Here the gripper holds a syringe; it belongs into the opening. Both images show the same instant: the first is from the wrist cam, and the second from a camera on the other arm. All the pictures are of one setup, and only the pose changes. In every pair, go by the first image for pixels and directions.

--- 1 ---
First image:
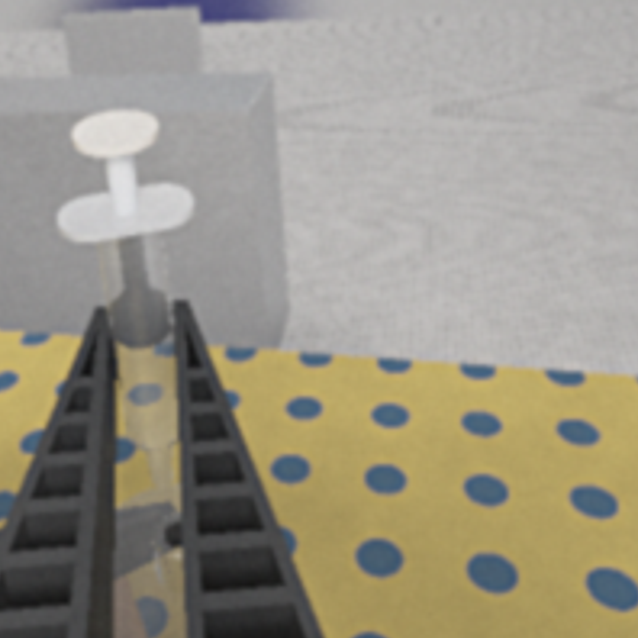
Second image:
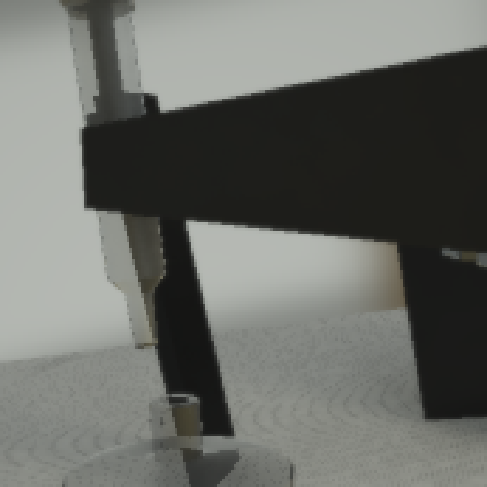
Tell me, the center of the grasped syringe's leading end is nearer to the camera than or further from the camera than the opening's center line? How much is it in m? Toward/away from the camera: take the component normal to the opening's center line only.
0.005 m further
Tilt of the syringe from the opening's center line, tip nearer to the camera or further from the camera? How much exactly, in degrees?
4° nearer
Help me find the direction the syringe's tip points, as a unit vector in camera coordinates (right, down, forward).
[0.07, 0.89, 0.44]
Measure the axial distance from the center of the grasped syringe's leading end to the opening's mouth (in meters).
0.012

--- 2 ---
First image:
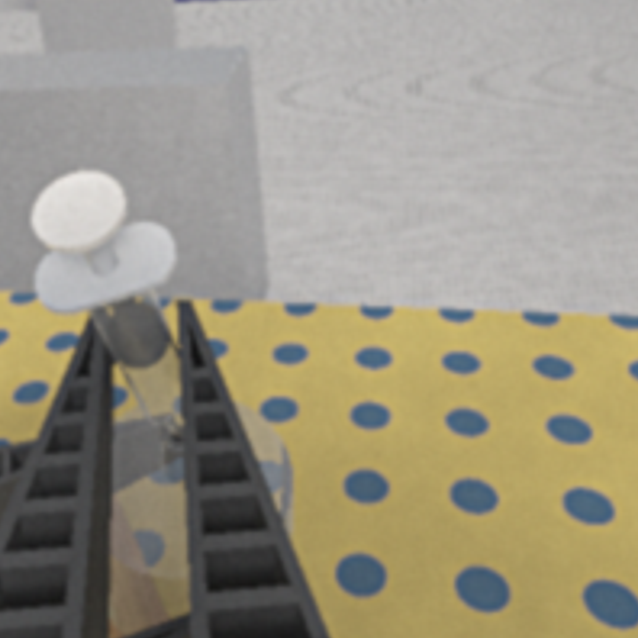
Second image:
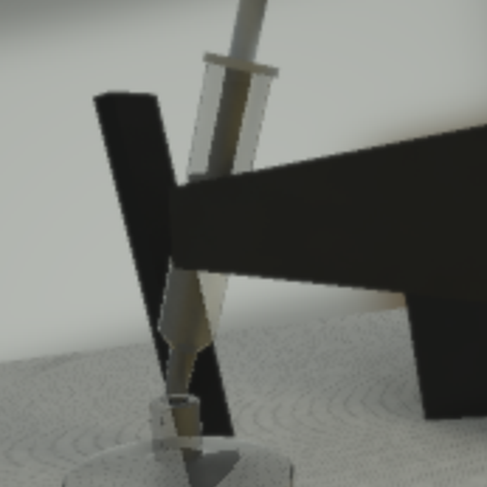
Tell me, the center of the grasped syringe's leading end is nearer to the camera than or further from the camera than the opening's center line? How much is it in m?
0.000 m
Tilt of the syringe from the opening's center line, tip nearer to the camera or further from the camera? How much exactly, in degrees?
16° further
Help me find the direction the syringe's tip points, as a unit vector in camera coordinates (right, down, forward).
[0.17, 0.66, 0.73]
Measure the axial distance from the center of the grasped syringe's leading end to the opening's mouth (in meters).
0.001

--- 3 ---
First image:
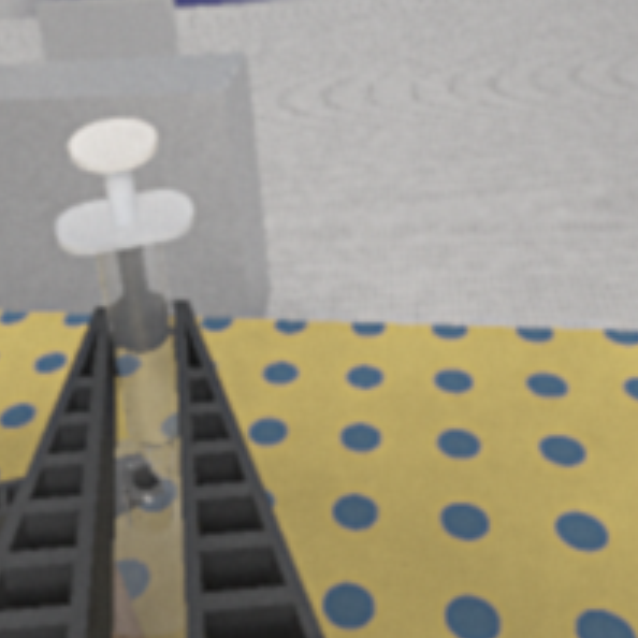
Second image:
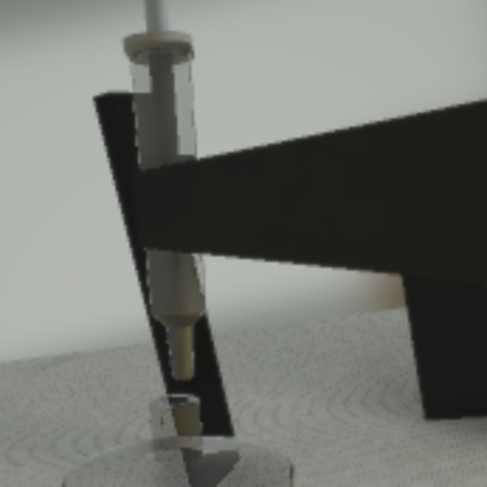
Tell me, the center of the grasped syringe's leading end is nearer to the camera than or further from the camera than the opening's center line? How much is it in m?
0.002 m nearer
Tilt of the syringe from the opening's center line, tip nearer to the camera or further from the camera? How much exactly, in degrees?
1° nearer
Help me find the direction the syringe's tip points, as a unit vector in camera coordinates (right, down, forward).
[0.07, 0.86, 0.51]
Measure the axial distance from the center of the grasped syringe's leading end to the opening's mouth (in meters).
0.004

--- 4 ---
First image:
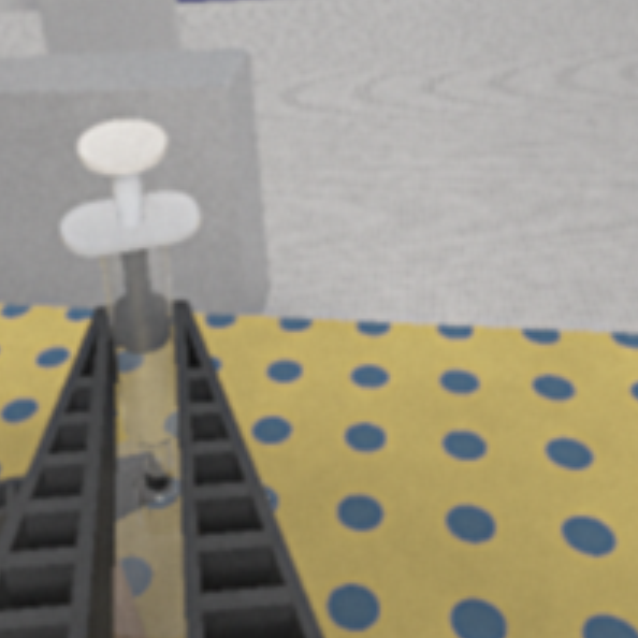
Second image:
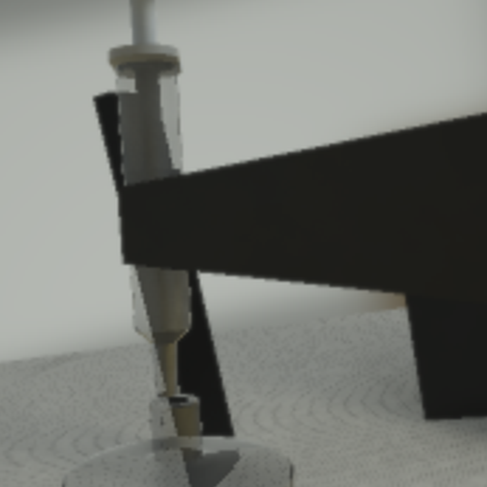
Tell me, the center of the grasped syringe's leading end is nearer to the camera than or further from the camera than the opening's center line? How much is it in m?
0.001 m further
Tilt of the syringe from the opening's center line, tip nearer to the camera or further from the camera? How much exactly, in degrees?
0°
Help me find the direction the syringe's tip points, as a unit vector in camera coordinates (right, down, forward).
[0.04, 0.85, 0.52]
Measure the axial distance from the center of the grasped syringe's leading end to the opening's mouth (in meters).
0.001
